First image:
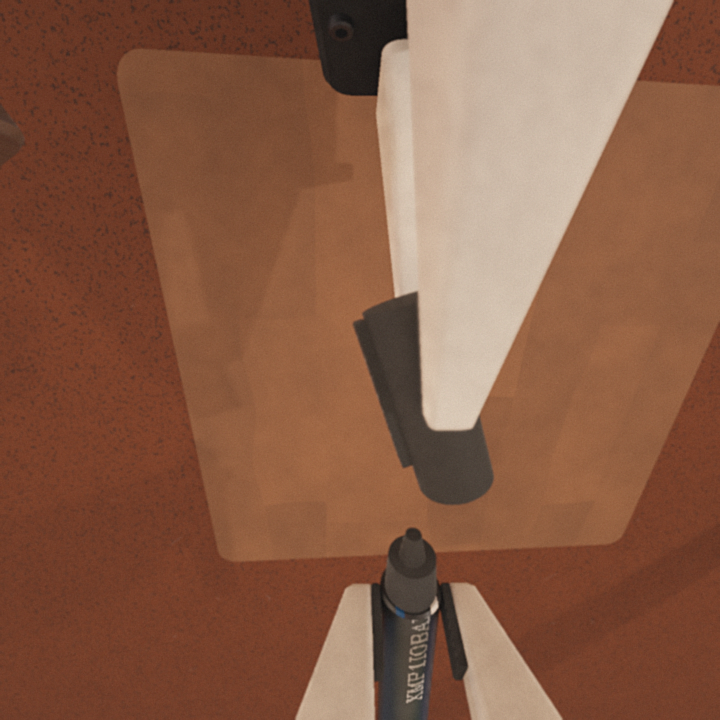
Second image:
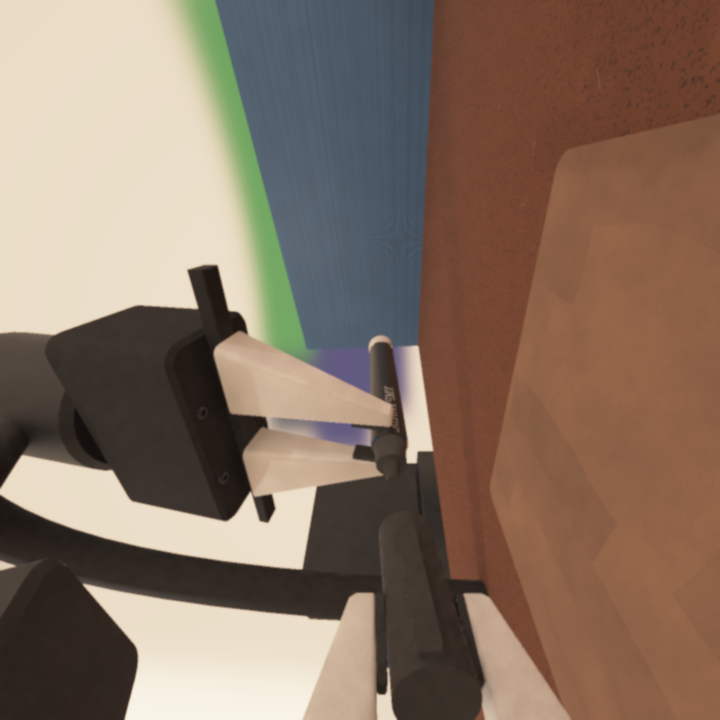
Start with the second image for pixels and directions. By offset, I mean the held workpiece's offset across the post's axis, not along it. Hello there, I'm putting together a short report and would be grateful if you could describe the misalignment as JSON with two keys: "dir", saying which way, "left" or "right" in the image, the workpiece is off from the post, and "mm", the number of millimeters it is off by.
{"dir": "right", "mm": 2.2}
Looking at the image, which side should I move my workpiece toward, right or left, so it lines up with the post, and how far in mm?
Left, 2.2 mm
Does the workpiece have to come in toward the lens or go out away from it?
in
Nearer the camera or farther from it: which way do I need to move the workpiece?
Nearer the camera.
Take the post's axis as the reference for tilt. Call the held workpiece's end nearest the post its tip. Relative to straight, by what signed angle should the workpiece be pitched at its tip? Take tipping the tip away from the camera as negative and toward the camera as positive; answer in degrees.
+18.0°
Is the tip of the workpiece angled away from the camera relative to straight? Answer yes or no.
yes
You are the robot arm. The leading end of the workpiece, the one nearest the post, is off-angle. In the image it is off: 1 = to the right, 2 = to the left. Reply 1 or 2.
2
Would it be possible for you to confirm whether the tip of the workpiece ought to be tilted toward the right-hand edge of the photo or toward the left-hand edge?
It ought to be tilted toward the right-hand edge.
